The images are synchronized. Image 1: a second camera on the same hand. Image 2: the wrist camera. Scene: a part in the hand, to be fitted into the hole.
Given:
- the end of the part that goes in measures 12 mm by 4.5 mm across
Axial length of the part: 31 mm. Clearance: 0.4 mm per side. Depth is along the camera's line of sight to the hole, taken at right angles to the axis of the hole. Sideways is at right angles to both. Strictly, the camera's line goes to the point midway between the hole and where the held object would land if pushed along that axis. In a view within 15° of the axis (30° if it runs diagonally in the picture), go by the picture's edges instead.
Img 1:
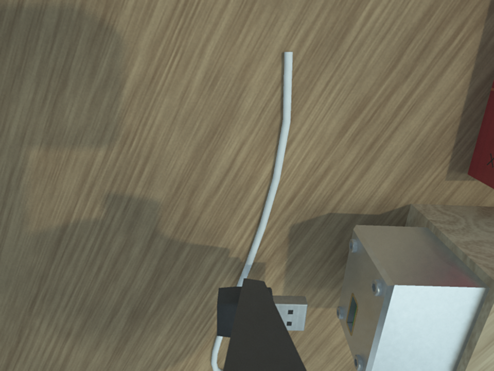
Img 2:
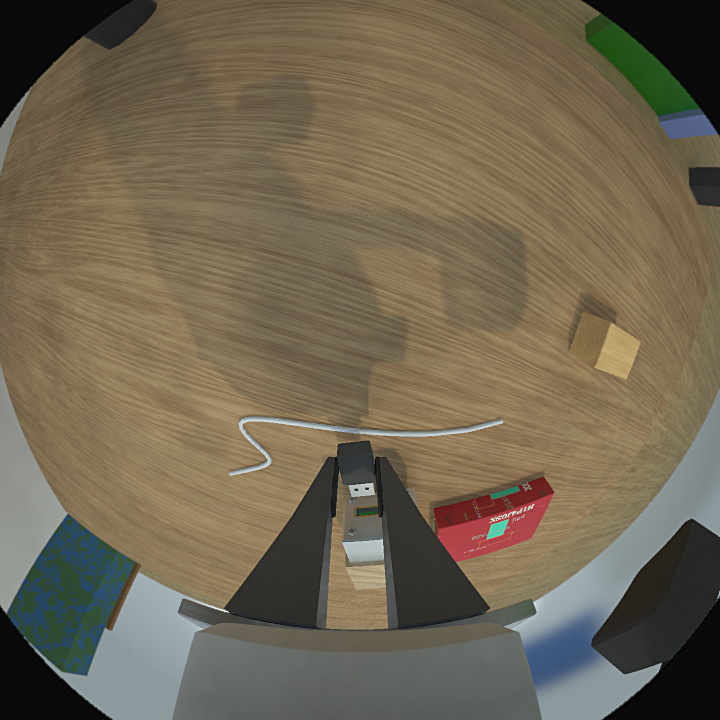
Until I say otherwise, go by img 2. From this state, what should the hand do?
It's lined up and straight, so slide it straight in.
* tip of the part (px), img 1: [304, 313]
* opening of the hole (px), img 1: [351, 314]
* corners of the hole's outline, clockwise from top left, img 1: [352, 295], [357, 305], [351, 333], [346, 322]
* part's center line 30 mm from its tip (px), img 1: [220, 311]
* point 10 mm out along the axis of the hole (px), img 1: [324, 313]
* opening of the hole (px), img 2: [367, 511]
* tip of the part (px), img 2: [363, 492]
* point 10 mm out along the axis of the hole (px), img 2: [364, 500]
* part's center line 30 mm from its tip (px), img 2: [354, 450]
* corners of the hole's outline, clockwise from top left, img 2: [355, 508], [378, 506], [378, 514], [355, 516]
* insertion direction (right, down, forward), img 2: [0.14, 0.91, 0.39]
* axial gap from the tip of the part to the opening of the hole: 17.0 mm
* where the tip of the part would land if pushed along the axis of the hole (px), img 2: [367, 511]
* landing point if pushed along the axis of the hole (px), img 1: [352, 314]
